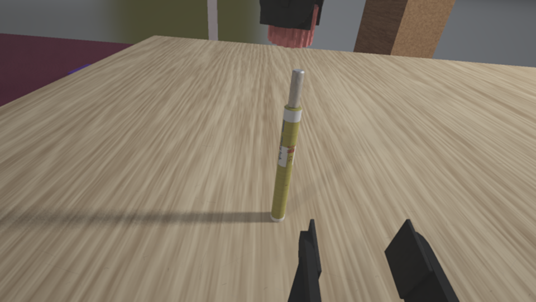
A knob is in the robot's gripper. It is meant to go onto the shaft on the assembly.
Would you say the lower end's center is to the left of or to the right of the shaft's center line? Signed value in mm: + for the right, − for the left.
-6.3
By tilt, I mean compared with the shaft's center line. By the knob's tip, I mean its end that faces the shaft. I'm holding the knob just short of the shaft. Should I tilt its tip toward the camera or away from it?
Toward the camera.
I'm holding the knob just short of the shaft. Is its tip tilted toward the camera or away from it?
Away from the camera.
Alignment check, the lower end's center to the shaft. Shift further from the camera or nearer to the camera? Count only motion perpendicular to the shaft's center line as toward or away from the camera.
Nearer
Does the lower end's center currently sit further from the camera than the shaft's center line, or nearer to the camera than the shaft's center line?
Further
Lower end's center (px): (289, 39)
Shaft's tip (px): (298, 70)
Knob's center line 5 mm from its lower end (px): (291, 29)
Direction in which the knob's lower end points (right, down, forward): [-0.07, 0.73, 0.67]
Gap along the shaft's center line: 13.1 mm
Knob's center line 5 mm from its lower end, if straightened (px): (291, 28)
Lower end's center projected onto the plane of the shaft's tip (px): (286, 66)
